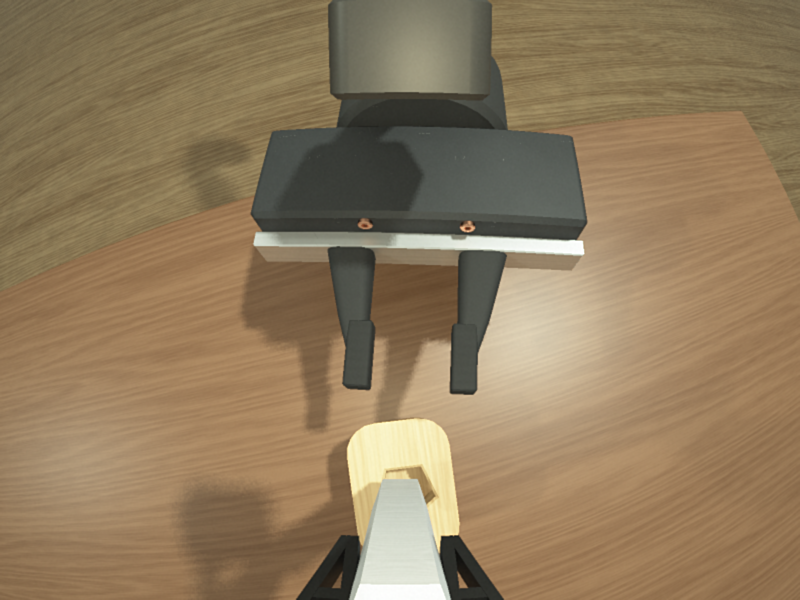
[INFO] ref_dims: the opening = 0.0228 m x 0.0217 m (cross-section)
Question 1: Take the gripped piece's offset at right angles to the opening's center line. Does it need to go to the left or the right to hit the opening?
right
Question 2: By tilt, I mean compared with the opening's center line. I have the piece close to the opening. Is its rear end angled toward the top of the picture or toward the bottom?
Bottom
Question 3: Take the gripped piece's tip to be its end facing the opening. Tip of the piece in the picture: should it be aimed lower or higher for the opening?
lower
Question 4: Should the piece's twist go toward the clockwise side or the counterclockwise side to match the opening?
counterclockwise
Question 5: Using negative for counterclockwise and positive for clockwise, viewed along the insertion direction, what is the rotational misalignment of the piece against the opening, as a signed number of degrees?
+7.3°
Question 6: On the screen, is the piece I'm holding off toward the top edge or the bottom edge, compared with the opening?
bottom
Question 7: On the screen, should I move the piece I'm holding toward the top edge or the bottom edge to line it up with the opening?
top
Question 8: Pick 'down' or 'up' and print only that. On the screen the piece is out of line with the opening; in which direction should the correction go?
up
